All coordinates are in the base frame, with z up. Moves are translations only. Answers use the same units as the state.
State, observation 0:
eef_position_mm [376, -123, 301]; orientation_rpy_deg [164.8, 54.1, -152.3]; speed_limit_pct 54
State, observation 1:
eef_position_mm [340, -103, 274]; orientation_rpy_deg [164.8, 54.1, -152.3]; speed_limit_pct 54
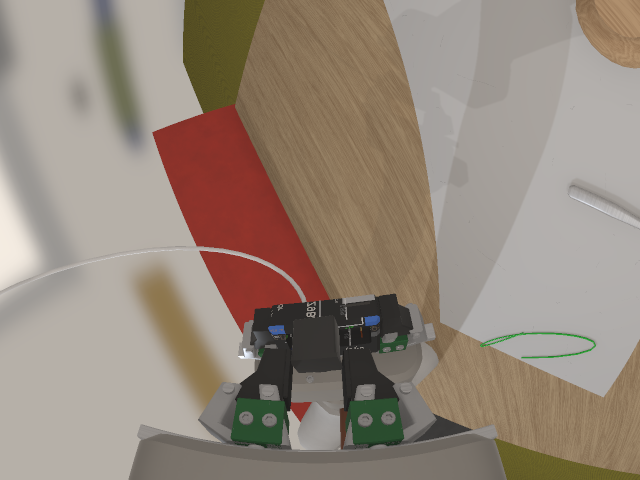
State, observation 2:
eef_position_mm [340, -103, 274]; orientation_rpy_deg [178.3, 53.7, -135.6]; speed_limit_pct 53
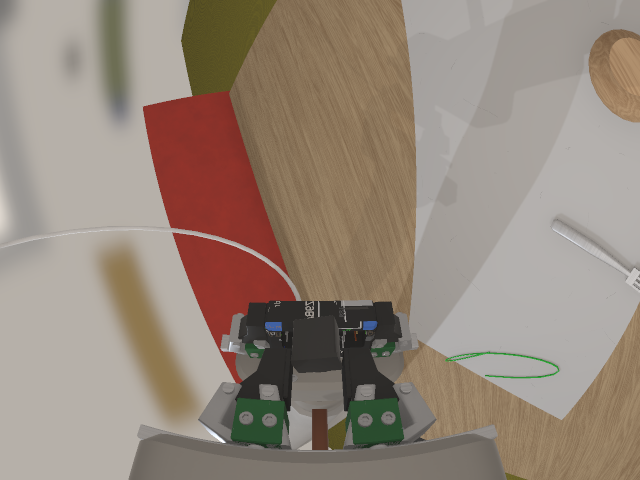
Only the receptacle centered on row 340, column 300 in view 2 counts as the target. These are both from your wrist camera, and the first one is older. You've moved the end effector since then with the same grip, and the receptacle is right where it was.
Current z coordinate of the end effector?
274 mm

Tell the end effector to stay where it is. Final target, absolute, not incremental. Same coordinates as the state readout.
[340, -103, 274]

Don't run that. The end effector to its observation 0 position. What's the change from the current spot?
[36, -20, 27]
